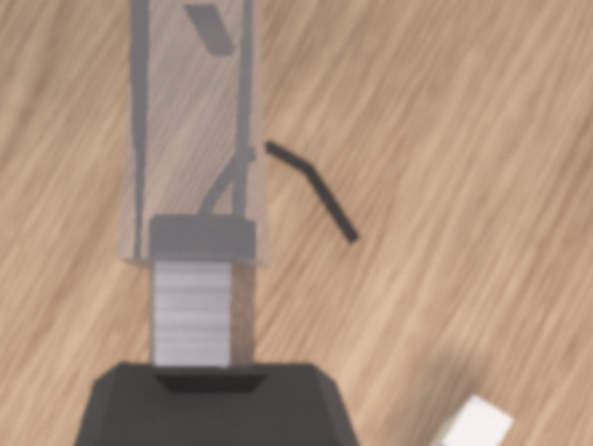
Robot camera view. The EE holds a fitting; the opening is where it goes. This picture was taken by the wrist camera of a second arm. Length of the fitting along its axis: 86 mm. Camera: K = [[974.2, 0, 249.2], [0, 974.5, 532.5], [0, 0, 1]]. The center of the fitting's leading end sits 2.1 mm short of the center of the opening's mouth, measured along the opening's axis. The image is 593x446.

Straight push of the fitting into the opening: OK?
No. Swing the fitting's tail end 17° closer to the camera, pivoting on its tip. Roll it 10° counterclockwise, as seen from its tail end. Move the fitting 1 mm right and 2 mm farther from the camera. Then guide it straight in.
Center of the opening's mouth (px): [211, 383]
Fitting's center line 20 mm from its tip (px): [198, 56]
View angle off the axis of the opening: 71°
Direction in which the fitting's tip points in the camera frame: [-0.01, 0.99, 0.17]
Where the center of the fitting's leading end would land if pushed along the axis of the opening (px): [196, 394]
